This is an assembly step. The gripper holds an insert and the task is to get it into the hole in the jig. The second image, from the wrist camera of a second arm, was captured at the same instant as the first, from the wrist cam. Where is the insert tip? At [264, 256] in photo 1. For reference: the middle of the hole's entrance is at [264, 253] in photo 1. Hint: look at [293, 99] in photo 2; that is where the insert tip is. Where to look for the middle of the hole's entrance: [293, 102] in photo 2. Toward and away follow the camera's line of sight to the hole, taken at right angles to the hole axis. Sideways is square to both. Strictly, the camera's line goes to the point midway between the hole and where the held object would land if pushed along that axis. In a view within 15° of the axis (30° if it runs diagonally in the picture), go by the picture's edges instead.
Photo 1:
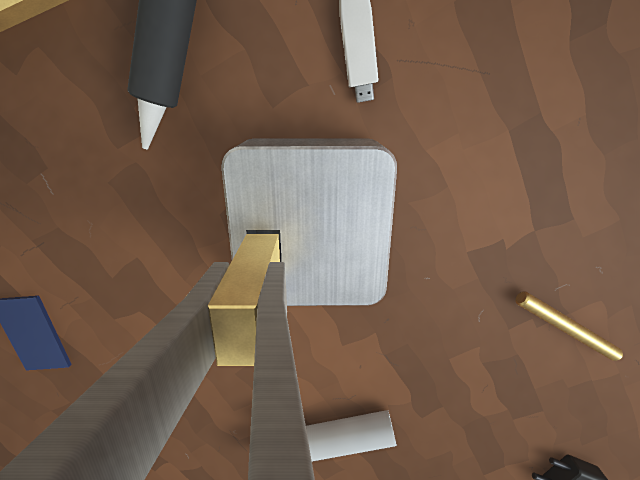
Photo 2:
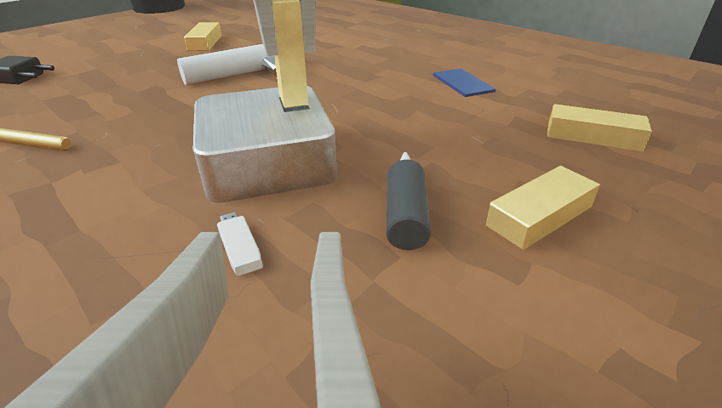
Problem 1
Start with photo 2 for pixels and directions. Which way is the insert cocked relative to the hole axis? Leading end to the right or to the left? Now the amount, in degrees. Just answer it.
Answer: 0 deg
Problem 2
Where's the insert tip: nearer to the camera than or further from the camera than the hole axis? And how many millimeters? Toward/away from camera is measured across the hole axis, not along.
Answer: 0 mm
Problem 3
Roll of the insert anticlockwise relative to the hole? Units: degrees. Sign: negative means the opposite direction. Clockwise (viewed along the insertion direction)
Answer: 0
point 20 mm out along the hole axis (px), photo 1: [257, 274]
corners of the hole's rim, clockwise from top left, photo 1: [246, 230], [280, 230], [282, 276], [250, 276]
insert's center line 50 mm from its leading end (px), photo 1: [240, 324]
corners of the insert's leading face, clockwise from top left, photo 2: [280, 94], [300, 92], [307, 105], [285, 108]
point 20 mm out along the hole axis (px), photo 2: [290, 69]
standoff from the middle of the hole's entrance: 2 mm
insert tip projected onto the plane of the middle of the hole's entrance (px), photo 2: [293, 102]
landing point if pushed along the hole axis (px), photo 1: [264, 254]
